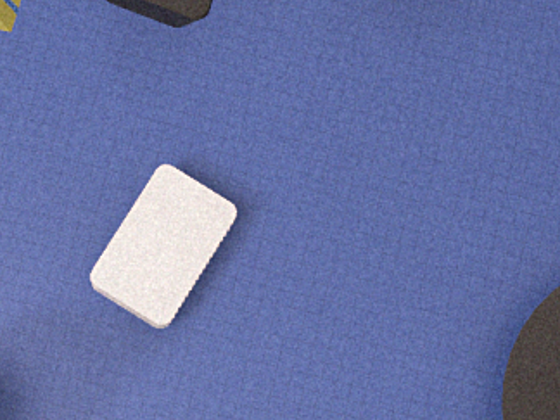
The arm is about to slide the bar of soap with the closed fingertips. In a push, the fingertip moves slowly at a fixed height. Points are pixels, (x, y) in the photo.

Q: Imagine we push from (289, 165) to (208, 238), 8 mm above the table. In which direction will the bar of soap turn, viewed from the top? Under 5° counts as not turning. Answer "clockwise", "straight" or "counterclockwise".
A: clockwise
